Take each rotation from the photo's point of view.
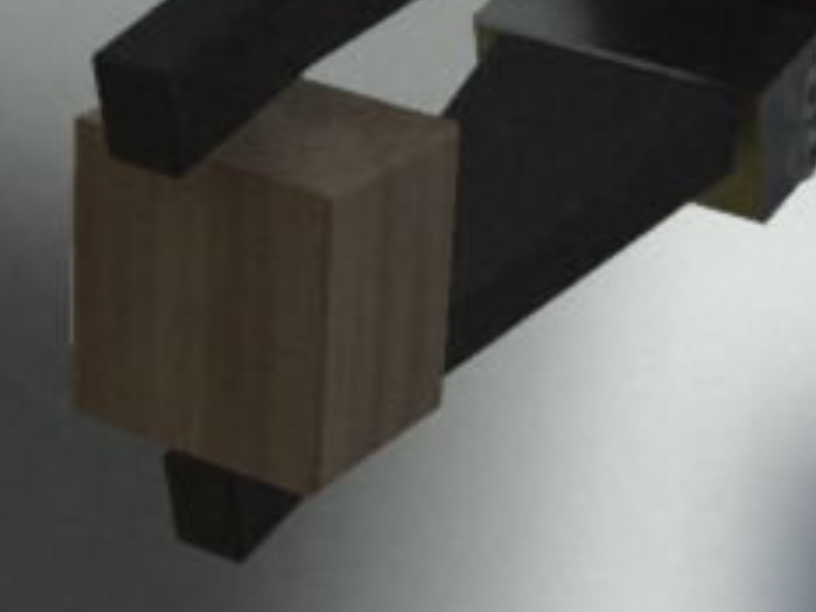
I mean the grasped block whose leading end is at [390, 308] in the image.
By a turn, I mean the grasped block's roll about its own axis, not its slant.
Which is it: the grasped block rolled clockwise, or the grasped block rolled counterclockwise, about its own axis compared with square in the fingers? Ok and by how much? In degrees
clockwise, 14°
